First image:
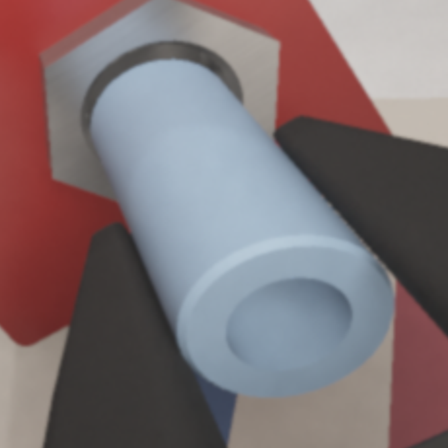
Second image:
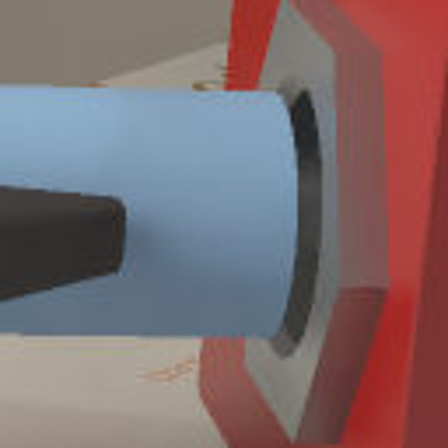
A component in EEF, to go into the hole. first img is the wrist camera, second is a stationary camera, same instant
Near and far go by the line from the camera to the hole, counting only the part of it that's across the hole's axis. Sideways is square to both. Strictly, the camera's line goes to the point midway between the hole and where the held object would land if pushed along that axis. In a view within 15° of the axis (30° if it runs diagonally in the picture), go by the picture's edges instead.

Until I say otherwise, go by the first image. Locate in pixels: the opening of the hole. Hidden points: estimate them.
(161, 112)
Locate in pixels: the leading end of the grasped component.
(161, 122)
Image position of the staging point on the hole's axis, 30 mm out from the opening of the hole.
(227, 213)
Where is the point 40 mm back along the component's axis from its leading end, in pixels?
(259, 278)
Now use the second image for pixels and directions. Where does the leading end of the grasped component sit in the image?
(269, 215)
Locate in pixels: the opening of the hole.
(287, 216)
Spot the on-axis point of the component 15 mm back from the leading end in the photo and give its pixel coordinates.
(156, 213)
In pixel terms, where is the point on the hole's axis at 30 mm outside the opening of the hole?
(60, 210)
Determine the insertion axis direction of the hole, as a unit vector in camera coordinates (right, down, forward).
[0.99, 0.01, 0.17]
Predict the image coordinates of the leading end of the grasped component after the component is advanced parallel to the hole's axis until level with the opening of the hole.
(285, 216)
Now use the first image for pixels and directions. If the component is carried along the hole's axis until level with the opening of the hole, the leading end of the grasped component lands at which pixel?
(157, 116)
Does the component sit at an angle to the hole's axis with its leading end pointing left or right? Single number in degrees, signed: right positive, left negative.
0
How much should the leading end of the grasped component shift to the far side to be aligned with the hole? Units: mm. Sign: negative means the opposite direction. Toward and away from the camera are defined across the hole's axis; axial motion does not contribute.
-0.3
